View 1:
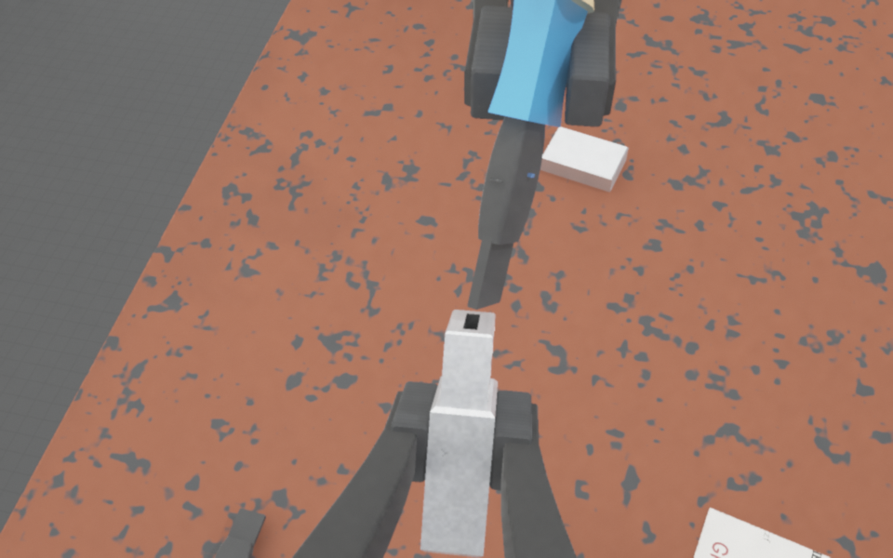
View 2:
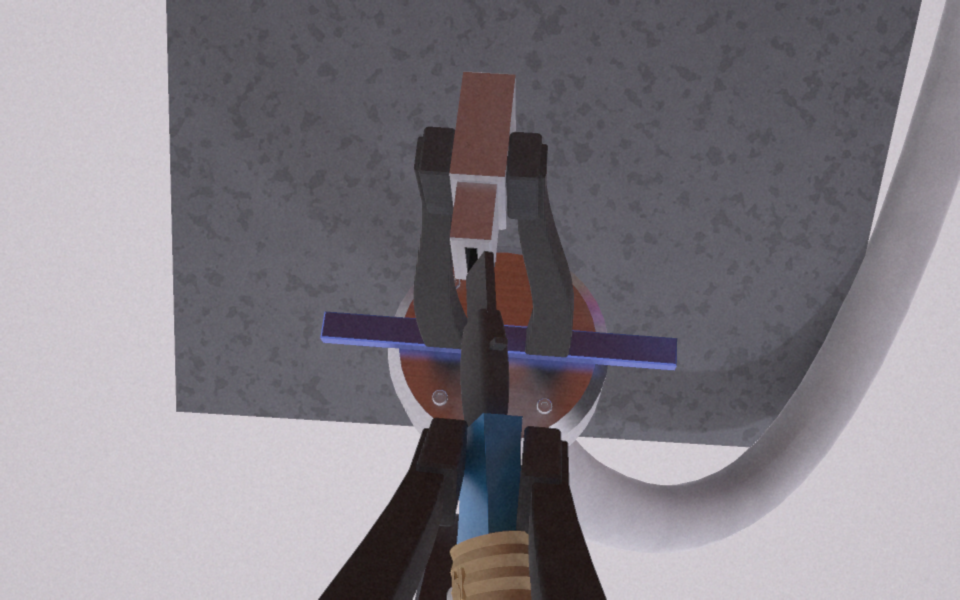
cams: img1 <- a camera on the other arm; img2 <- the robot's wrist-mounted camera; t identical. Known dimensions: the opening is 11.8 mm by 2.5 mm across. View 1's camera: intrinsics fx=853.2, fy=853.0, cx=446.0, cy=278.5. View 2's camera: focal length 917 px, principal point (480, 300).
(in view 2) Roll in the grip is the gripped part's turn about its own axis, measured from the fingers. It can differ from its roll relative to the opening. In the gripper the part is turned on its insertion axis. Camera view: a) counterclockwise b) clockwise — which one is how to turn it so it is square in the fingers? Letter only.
a

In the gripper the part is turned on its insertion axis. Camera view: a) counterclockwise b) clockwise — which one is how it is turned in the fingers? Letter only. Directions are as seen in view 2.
b

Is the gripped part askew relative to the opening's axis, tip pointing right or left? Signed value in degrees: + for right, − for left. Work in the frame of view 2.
-8

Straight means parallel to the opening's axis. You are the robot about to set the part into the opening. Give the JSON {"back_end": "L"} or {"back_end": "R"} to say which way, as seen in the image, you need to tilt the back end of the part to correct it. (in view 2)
{"back_end": "L"}

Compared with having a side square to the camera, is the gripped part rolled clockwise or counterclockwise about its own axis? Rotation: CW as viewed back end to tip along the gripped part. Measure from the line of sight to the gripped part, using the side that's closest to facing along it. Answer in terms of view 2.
Clockwise

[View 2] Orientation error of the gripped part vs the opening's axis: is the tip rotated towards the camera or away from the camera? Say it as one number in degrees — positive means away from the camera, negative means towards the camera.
1

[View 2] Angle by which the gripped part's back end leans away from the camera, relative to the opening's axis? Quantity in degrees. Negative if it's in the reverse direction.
-1

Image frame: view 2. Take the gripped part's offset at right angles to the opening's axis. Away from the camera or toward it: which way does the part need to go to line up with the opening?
away

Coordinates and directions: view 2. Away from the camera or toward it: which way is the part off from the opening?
toward

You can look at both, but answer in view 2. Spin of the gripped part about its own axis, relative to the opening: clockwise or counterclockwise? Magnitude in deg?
Clockwise, 21 degrees

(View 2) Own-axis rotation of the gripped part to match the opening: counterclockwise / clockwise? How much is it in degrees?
Counterclockwise, 21 degrees
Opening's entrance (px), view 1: (471, 321)
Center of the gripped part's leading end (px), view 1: (483, 304)
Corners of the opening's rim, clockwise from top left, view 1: (466, 313), (480, 314), (477, 330), (462, 328)
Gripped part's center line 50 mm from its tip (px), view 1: (547, 25)
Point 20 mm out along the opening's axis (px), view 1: (480, 210)
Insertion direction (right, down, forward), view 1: [-0.07, 0.98, 0.19]
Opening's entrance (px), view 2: (472, 261)
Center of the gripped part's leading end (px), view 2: (479, 263)
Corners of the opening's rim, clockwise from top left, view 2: (464, 247), (477, 247), (479, 275), (467, 274)
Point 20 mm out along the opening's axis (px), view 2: (461, 353)
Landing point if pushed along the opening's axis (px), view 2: (480, 253)
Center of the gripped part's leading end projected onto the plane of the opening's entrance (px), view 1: (482, 317)
